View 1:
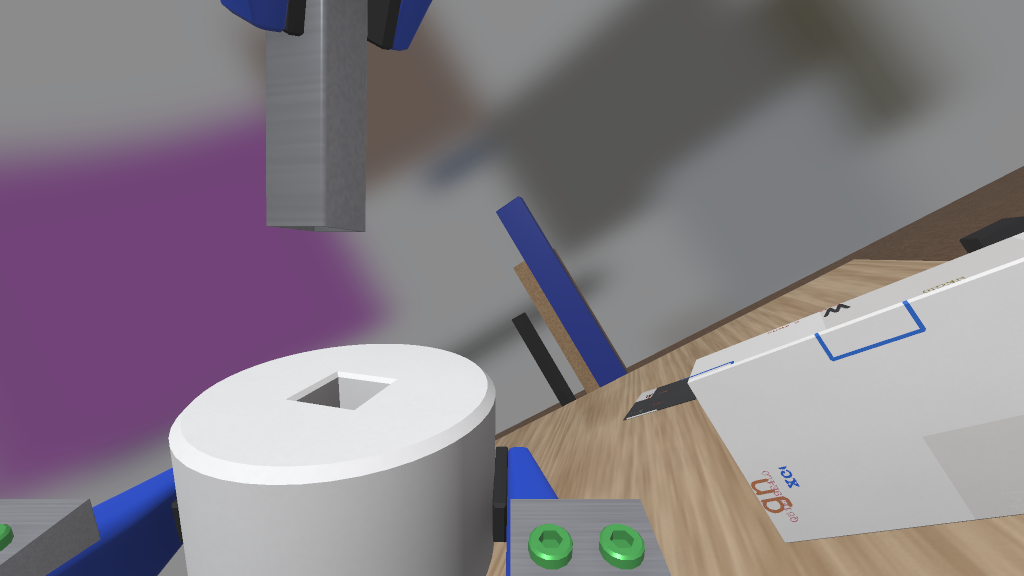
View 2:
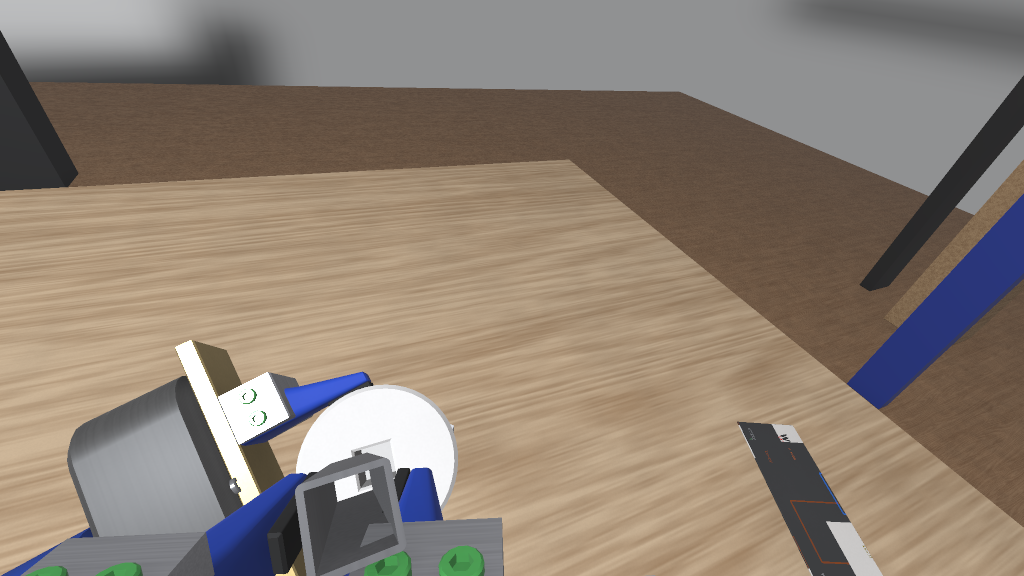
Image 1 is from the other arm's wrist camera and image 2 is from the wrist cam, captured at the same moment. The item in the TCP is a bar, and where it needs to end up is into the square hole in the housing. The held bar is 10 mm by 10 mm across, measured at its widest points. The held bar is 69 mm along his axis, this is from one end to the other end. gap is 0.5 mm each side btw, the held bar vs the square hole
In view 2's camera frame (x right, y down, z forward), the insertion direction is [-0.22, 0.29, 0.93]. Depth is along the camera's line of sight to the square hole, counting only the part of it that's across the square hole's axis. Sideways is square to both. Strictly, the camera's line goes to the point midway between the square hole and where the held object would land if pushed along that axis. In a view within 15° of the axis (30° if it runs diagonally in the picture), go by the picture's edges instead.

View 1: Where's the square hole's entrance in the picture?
[344, 388]

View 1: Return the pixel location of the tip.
[318, 229]

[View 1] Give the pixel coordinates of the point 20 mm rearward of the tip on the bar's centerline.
[318, 92]

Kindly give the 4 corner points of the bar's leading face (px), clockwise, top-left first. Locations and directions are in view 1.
[263, 225], [324, 225], [367, 232], [313, 231]

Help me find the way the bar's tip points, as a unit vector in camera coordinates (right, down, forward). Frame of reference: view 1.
[-0.03, 1.00, 0.05]

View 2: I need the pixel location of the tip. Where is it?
[352, 478]

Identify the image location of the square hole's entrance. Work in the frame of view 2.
[375, 464]

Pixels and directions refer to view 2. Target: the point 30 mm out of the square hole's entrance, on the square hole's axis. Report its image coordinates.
[365, 476]

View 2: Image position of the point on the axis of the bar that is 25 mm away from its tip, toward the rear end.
[352, 486]

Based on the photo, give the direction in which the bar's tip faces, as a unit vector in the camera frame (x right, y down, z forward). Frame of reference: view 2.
[-0.33, 0.34, 0.88]

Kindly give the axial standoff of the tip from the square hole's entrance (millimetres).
26.9 mm

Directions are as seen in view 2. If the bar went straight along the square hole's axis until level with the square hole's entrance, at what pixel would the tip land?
[363, 467]

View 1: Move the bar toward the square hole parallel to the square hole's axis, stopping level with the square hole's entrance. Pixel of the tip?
[329, 397]

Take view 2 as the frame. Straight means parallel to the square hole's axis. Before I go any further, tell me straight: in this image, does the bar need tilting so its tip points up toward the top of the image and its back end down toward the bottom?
Yes

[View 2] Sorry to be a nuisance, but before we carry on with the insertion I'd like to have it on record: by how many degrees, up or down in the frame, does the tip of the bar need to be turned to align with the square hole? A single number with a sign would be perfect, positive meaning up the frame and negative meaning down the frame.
+3°

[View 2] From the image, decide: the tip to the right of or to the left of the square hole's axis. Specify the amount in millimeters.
left, 3.5 mm

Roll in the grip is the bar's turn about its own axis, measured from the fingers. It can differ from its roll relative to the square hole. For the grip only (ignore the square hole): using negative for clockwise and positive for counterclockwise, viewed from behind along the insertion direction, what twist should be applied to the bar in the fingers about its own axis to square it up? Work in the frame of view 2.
-15°

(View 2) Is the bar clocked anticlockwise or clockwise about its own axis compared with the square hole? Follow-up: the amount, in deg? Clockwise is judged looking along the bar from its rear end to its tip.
0 degrees

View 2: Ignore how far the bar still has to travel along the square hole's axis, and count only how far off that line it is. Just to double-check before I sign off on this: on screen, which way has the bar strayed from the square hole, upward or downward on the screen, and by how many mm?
Downward, 0.7 mm

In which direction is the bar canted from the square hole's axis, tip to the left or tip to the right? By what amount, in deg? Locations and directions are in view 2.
left, 7 degrees

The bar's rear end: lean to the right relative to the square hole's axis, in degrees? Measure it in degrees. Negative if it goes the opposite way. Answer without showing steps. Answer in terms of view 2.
7

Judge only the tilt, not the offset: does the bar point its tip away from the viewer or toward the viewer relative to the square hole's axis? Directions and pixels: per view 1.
toward

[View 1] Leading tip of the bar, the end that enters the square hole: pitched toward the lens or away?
Toward the lens
